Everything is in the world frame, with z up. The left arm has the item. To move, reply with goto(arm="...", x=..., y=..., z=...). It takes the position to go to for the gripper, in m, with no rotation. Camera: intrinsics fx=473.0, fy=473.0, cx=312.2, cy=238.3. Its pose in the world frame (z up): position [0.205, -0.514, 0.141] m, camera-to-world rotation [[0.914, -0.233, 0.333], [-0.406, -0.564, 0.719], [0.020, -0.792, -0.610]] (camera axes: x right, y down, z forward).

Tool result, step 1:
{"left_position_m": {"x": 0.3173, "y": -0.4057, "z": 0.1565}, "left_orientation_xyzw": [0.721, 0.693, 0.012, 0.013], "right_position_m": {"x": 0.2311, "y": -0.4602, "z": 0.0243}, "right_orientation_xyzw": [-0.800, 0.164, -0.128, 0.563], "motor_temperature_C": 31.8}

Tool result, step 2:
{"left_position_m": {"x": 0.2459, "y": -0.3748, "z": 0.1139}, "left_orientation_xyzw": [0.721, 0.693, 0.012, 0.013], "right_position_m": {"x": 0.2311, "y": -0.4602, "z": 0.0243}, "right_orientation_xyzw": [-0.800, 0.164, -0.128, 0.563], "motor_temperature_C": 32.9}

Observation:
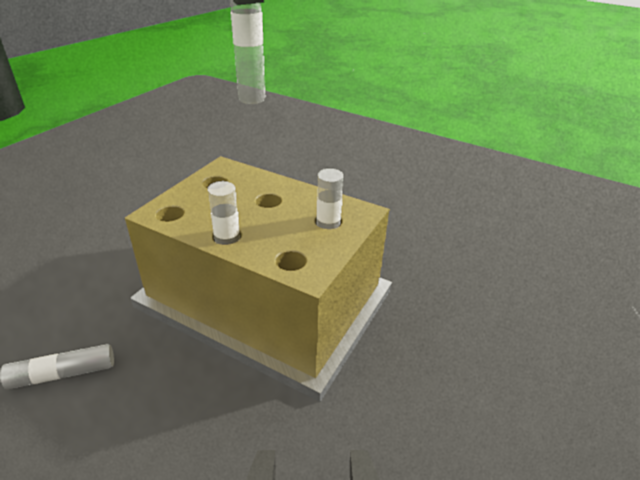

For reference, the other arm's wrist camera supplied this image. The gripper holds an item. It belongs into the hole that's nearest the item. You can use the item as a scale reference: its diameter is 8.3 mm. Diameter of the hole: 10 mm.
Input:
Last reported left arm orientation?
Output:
[0.721, 0.693, 0.012, 0.013]
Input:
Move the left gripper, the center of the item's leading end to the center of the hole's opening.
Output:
goto(arm="left", x=0.2515, y=-0.3700, z=0.0722)
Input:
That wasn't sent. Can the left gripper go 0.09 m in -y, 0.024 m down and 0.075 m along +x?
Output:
goto(arm="left", x=0.3209, y=-0.4648, z=0.0899)
